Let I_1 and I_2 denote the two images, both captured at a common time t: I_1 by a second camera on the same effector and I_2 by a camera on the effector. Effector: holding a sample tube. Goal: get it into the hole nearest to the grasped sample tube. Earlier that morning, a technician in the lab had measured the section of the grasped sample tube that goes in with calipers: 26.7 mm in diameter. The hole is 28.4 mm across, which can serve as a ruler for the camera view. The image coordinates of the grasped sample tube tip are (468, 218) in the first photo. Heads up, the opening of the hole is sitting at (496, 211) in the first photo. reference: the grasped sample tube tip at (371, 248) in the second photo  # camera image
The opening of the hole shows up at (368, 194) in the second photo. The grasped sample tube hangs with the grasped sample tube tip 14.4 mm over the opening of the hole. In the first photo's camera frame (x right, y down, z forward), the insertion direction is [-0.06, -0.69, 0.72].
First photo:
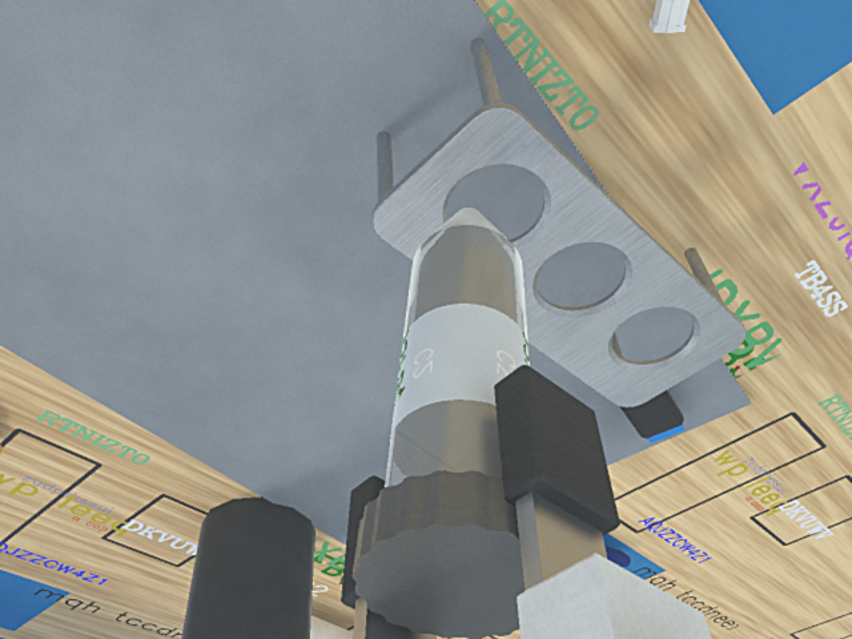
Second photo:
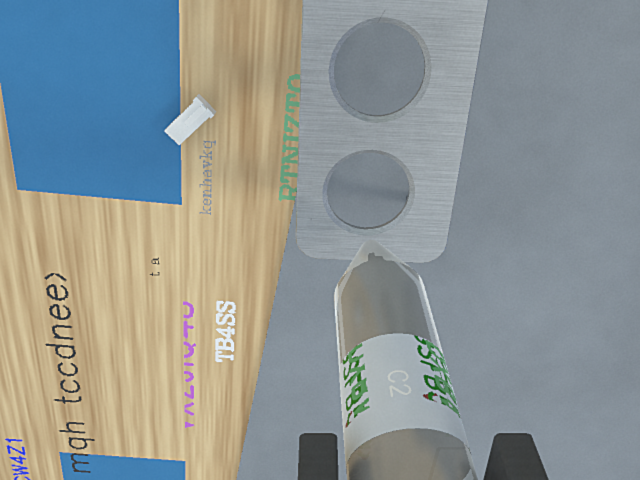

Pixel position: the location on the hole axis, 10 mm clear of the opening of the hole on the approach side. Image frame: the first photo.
(501, 232)
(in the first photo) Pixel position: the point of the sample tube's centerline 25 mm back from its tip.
(466, 274)
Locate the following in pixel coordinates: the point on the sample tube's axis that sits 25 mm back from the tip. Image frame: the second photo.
(379, 298)
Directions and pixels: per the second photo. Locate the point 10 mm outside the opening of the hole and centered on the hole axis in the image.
(370, 206)
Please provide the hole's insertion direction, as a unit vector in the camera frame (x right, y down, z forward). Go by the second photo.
[0.00, -0.46, 0.89]
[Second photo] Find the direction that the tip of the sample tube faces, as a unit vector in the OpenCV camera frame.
[-0.03, -0.58, 0.82]
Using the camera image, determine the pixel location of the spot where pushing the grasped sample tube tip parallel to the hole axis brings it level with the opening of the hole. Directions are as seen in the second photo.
(367, 228)
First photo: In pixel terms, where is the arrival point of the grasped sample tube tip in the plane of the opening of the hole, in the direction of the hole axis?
(463, 187)
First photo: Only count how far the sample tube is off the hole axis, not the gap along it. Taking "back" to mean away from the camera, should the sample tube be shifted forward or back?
back
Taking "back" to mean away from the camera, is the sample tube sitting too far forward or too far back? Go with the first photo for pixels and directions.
too far forward
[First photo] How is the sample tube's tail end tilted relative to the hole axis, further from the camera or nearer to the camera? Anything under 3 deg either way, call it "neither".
Nearer
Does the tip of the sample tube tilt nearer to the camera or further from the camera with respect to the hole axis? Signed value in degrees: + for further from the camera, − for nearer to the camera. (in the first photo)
5
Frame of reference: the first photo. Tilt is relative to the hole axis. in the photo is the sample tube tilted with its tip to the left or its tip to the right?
right
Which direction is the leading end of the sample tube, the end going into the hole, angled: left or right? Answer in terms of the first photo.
right
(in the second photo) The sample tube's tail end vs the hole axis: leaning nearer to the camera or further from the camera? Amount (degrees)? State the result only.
8 deg further
